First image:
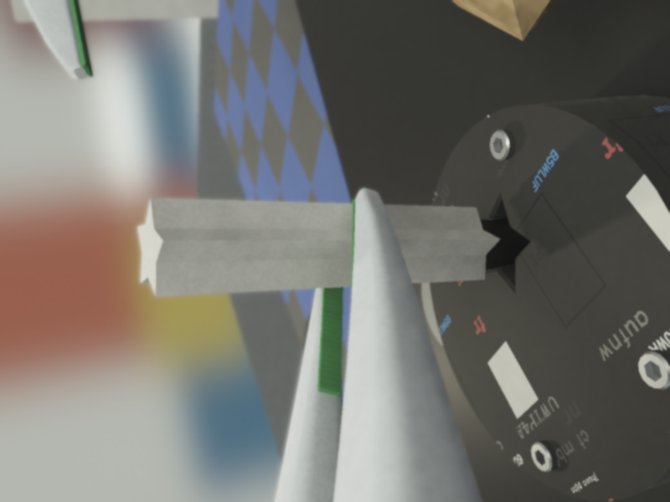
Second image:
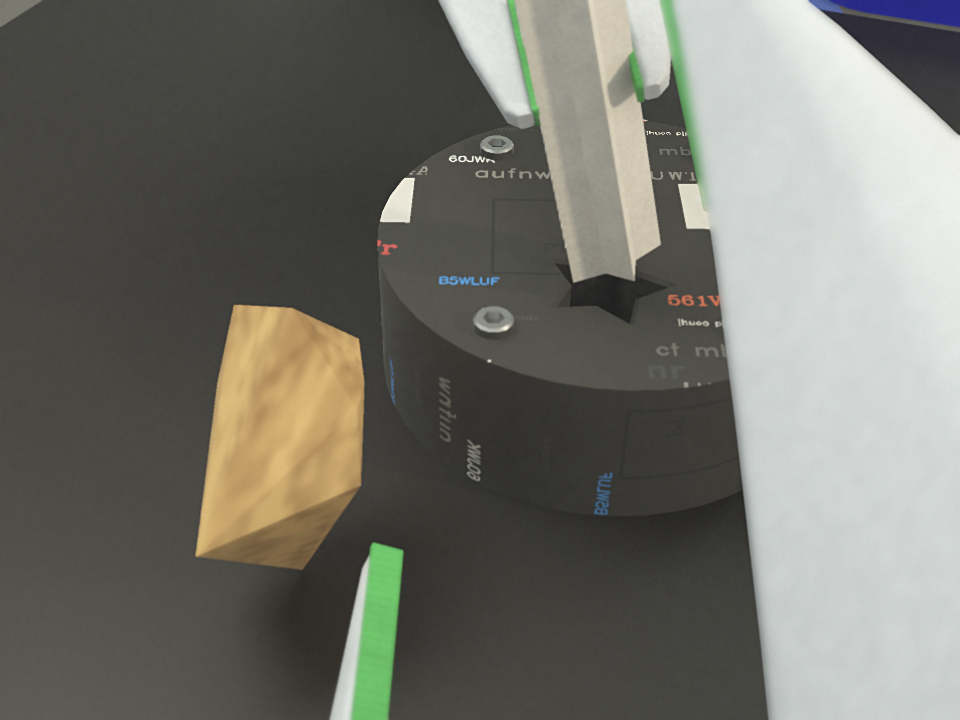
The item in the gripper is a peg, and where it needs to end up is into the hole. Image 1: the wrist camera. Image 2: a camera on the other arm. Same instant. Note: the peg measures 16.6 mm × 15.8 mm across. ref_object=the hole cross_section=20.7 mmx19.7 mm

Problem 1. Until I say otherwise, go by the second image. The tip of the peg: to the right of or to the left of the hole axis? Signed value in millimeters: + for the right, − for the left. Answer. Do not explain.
+0.2

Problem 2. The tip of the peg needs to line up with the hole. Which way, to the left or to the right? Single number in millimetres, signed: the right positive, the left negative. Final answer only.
-0.2

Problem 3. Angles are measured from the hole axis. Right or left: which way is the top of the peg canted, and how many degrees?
Left, 13 degrees

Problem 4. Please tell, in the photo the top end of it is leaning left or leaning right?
left

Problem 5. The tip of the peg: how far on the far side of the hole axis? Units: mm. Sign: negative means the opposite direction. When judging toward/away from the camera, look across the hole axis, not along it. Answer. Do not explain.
-1.0

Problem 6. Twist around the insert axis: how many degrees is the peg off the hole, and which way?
6°, counterclockwise

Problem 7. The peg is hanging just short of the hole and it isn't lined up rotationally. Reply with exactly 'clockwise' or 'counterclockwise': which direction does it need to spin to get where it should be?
clockwise

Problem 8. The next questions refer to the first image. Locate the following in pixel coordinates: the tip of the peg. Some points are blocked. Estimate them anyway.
(472, 245)

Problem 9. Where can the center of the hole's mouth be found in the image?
(498, 244)

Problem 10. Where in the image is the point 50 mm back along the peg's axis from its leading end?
(275, 247)

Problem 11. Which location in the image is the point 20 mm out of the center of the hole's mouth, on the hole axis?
(422, 257)

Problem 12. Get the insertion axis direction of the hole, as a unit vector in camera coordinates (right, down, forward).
[0.92, -0.15, 0.35]

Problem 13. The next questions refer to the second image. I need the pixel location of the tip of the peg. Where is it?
(610, 255)

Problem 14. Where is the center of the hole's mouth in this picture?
(606, 283)

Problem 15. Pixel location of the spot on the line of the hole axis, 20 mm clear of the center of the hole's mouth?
(616, 184)

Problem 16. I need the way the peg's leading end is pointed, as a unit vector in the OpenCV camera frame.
[0.21, 0.74, 0.64]

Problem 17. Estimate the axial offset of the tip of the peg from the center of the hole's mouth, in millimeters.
6.5 mm

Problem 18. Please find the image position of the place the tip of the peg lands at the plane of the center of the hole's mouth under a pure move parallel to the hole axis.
(606, 286)

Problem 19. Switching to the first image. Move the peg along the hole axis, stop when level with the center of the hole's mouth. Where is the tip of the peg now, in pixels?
(495, 240)

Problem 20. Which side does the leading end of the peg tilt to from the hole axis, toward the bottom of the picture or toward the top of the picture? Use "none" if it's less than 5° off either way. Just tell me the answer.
down
